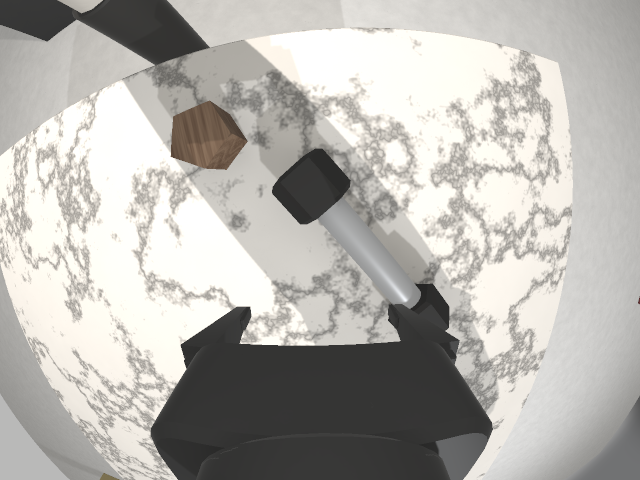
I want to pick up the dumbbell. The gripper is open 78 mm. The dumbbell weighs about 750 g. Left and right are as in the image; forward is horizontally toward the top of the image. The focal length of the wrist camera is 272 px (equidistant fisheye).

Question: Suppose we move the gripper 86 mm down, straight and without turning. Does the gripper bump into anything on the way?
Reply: Yes
